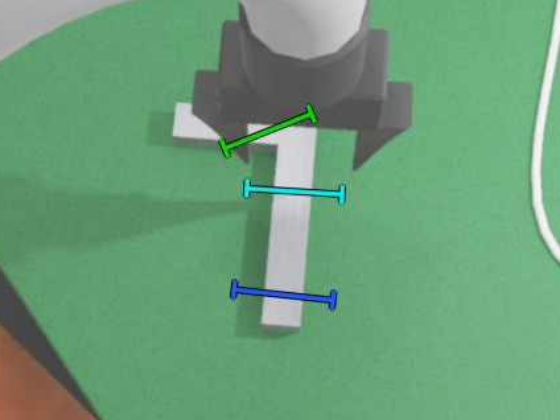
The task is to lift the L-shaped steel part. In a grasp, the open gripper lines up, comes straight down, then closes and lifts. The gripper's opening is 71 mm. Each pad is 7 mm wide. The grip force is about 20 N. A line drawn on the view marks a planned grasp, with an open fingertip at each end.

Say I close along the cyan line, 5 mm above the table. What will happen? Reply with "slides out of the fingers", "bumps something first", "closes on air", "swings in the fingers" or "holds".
holds
